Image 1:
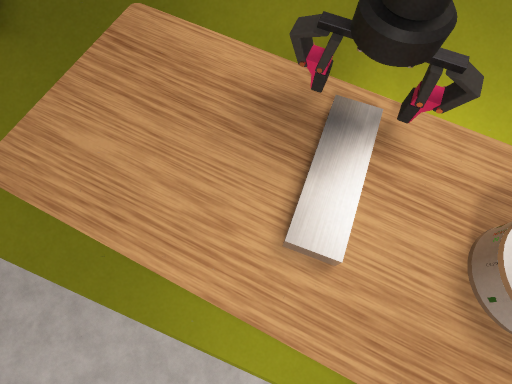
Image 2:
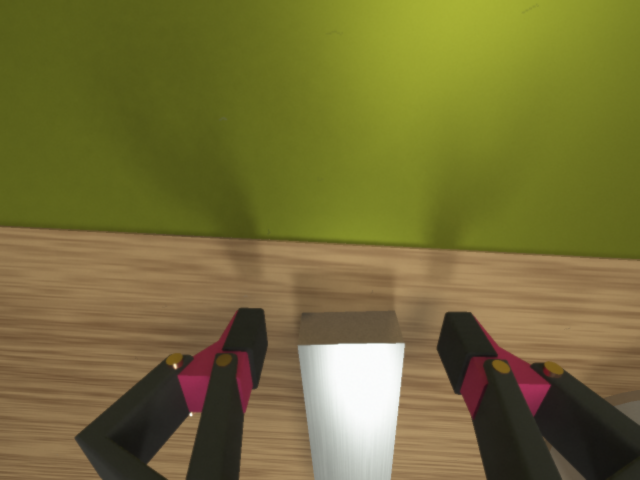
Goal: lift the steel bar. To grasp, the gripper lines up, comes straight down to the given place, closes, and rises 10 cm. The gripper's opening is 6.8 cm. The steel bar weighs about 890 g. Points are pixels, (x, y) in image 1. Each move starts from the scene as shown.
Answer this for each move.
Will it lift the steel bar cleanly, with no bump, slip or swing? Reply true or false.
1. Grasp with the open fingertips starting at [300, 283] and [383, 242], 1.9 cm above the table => false
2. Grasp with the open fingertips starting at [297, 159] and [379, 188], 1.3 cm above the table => true
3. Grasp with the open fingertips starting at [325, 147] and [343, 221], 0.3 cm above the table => false
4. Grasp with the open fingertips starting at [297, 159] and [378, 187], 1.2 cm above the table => true
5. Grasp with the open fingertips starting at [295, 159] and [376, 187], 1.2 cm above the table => true
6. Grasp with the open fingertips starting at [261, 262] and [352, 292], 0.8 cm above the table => false
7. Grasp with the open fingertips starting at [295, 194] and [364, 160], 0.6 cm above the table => false
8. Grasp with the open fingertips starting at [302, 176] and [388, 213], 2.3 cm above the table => false
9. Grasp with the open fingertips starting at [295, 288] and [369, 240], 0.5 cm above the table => false
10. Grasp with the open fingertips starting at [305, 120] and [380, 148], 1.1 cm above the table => false
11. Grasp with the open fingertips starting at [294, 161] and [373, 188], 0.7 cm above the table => true
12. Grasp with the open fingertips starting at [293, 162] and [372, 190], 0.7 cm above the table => true
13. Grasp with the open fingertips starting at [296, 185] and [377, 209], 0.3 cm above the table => true
